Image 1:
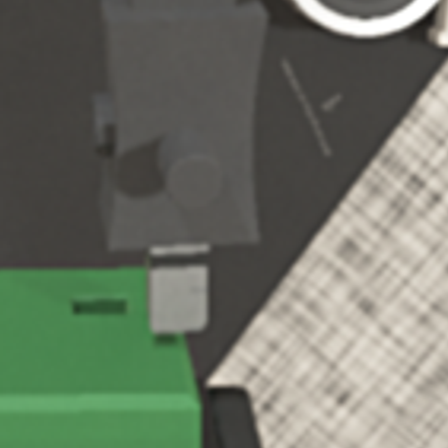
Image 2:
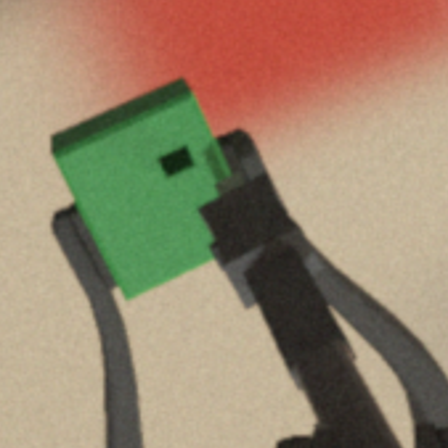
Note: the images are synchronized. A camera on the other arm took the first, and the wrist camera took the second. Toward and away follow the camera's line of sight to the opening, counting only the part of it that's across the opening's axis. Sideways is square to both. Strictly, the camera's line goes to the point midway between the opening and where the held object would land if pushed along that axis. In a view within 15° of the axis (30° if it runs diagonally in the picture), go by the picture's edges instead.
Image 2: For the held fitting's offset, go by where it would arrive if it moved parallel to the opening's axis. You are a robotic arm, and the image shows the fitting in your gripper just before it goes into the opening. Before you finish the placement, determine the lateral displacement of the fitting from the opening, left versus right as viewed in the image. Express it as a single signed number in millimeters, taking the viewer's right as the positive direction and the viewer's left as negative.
+6.6 mm
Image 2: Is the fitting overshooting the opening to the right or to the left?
right
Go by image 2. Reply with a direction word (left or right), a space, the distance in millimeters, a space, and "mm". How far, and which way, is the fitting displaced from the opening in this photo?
right 6.6 mm
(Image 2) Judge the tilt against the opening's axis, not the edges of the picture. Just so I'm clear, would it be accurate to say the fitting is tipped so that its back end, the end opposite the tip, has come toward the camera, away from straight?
No
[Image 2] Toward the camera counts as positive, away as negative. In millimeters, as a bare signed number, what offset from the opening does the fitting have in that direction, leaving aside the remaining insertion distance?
-8.1
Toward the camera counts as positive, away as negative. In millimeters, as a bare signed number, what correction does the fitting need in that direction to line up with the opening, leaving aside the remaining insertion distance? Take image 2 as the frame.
8.1
